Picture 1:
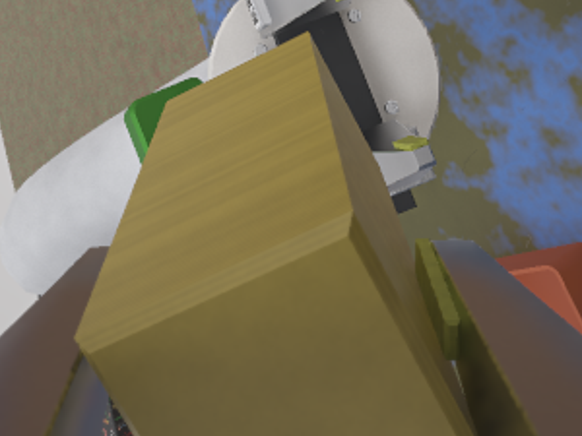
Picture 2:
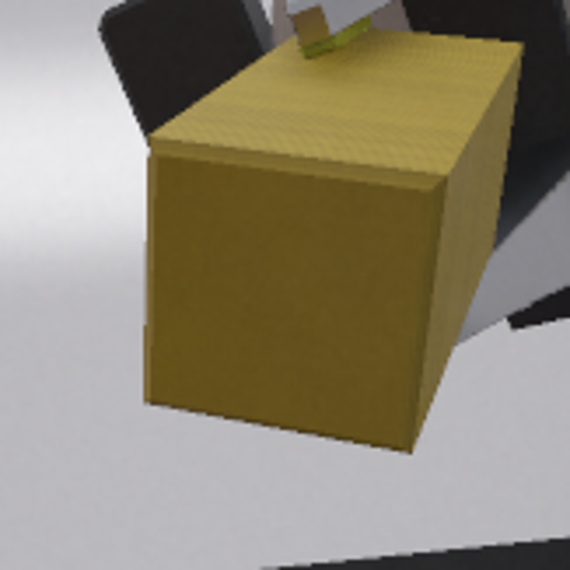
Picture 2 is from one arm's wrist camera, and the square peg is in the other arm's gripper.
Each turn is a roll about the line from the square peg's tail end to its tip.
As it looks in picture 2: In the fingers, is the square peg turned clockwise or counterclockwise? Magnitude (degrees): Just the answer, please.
25 degrees clockwise

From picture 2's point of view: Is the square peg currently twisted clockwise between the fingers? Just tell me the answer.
Yes
